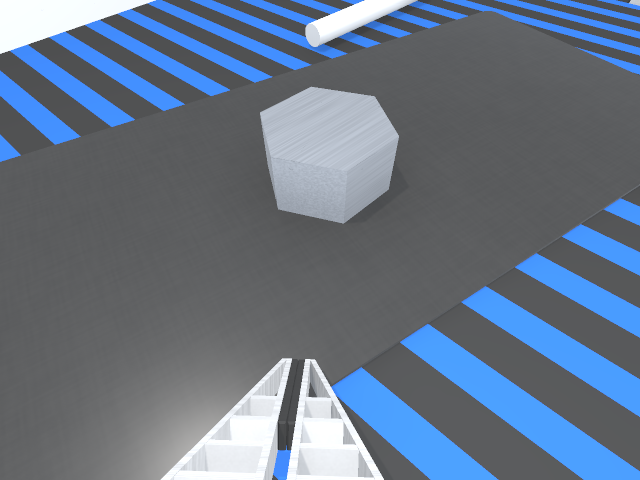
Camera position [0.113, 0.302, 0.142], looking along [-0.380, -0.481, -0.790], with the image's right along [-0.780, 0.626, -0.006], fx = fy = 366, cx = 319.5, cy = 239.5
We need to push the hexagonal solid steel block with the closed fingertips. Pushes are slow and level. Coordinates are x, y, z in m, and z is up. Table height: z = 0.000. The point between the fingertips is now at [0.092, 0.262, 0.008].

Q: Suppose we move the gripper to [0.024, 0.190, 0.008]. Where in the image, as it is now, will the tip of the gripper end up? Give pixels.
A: [320, 182]

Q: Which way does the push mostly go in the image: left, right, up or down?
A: up

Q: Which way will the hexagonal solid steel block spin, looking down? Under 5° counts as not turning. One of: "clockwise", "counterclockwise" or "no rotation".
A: no rotation

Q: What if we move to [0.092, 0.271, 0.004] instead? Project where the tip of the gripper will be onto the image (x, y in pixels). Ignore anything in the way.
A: [315, 394]

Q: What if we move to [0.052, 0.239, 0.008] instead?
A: [341, 270]

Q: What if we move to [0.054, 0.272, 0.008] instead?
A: [392, 327]

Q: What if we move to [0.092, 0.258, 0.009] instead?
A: [292, 360]

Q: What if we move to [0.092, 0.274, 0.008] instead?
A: [320, 398]

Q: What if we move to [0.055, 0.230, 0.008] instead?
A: [322, 261]

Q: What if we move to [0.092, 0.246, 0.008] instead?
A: [273, 336]
